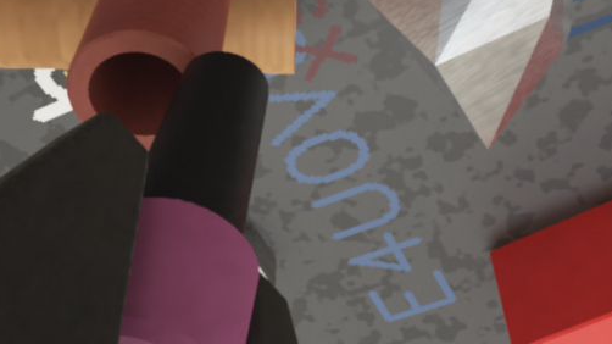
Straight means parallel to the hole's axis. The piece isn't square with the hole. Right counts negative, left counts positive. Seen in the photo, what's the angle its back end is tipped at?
5°
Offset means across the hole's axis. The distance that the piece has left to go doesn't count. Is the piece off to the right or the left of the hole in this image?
The right
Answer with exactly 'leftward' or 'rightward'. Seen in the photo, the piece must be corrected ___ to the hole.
leftward
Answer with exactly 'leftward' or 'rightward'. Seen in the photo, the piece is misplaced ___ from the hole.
rightward
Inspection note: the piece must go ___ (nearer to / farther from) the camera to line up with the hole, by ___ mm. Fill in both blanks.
Farther from, 4.3 mm
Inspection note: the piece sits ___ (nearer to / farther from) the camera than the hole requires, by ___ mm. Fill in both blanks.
Nearer to, 4.3 mm
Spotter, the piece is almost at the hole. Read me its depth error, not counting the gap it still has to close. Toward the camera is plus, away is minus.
+4.3 mm
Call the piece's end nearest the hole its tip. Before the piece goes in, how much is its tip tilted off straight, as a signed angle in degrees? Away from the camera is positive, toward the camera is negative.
-5°
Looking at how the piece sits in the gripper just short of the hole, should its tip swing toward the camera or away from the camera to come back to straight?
Its tip should swing 5° away from the camera.
